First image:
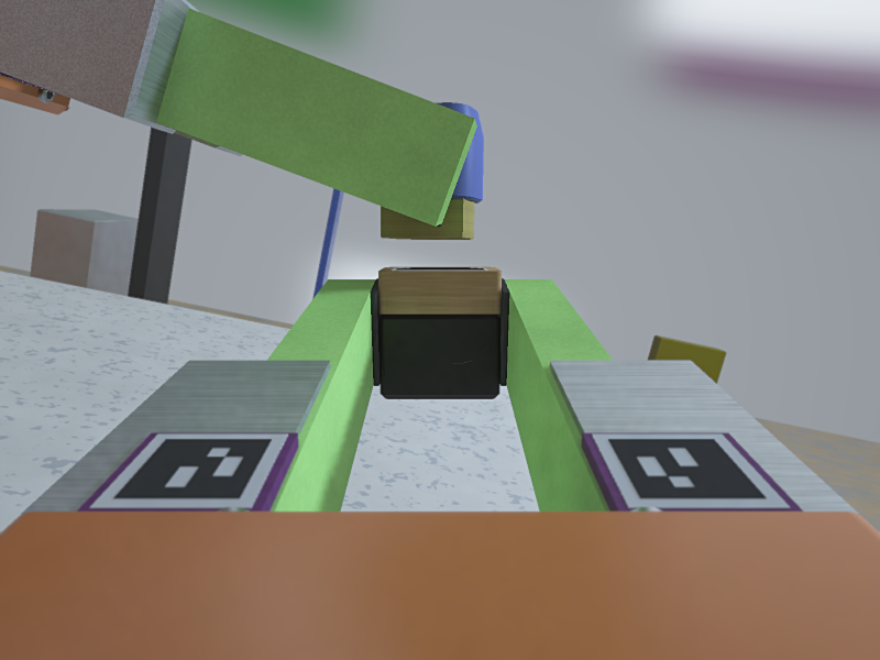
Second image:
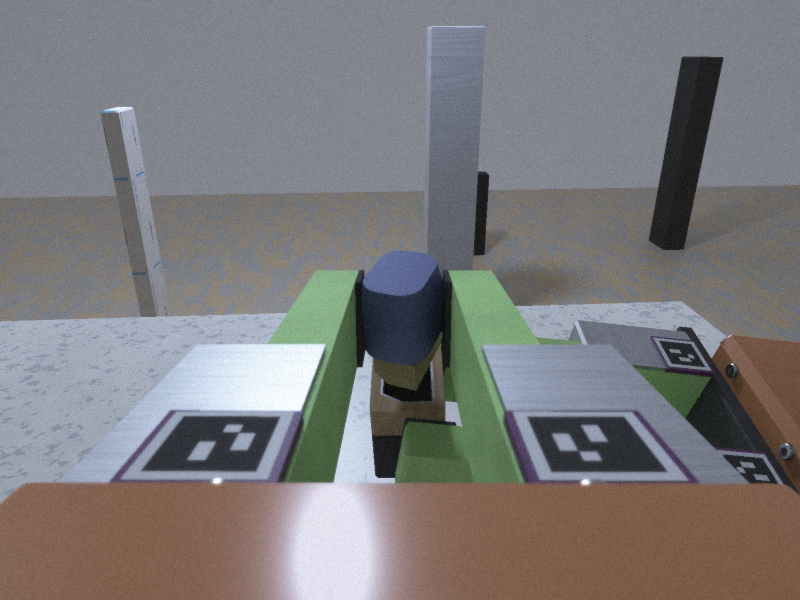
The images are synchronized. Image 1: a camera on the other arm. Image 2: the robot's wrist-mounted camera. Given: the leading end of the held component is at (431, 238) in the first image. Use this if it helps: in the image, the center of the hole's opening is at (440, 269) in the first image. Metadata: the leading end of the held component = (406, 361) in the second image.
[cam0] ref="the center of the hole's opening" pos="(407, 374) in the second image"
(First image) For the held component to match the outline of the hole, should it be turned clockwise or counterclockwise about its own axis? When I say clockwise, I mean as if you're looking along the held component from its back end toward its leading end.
counterclockwise
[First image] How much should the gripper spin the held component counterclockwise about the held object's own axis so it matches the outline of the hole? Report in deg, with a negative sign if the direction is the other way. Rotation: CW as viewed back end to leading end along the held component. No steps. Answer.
22
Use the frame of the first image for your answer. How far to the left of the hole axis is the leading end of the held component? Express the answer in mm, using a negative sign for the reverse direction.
2.1
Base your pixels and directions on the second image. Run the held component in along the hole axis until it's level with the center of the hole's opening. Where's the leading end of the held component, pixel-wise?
(407, 379)
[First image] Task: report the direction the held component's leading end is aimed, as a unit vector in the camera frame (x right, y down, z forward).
[-0.02, 0.99, 0.11]
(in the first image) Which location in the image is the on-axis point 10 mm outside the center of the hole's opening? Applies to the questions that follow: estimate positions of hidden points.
(440, 228)
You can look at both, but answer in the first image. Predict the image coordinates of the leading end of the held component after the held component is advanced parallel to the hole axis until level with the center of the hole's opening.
(431, 269)
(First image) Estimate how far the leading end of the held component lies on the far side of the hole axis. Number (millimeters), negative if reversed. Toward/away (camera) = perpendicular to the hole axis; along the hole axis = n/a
0.0
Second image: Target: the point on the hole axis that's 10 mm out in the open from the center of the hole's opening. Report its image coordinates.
(406, 349)
